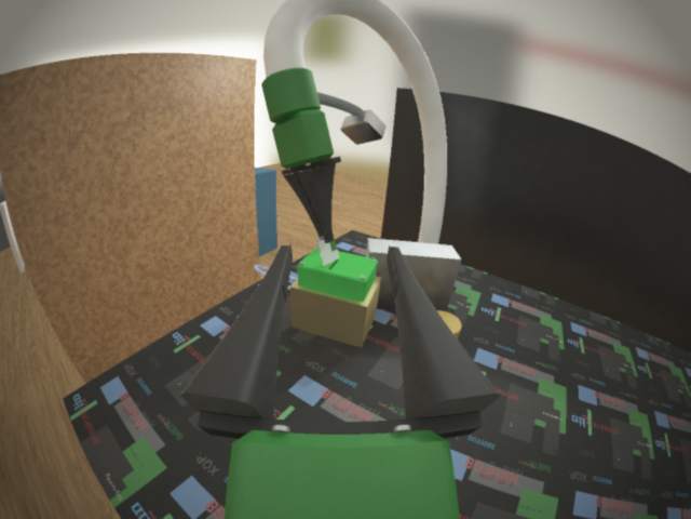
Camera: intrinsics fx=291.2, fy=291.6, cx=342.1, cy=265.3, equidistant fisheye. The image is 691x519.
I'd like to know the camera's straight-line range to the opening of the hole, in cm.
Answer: 34.0 cm
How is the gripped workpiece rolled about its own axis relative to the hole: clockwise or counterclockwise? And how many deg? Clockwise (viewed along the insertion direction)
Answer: clockwise, 25 degrees
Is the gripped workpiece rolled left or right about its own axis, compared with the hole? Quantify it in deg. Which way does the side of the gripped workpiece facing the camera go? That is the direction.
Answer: left, 25 degrees
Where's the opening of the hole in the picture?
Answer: (333, 264)
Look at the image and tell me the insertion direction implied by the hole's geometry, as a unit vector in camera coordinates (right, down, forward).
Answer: [-0.06, 0.87, 0.48]
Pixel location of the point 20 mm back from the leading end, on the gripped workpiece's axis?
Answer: (327, 245)
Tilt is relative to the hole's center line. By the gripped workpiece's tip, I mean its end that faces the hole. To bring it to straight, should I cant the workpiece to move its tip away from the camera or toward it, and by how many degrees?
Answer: Tip away from the camera, 7°
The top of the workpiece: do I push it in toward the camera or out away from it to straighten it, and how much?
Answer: In toward the camera, 7 degrees
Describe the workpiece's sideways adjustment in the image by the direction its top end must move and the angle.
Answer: Right, 16°
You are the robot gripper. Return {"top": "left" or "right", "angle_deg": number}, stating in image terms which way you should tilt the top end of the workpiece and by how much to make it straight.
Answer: {"top": "right", "angle_deg": 16}
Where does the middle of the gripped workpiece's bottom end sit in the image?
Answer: (331, 261)
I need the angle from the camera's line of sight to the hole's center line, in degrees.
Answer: 61 degrees
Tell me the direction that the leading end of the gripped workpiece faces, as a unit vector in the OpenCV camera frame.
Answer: [0.22, 0.90, 0.36]
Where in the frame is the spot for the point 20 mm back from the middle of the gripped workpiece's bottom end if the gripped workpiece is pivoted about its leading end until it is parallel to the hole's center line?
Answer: (332, 246)
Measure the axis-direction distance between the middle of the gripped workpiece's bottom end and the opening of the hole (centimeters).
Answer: 0.26 cm
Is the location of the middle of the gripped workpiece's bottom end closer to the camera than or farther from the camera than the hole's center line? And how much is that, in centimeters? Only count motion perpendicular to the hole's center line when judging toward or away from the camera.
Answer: Can't tell exactly from this view: probably between 0.40 cm closer and 0.70 cm farther. I'd look again from closer, or from another side.
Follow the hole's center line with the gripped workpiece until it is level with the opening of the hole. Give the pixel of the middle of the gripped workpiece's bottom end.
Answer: (331, 263)
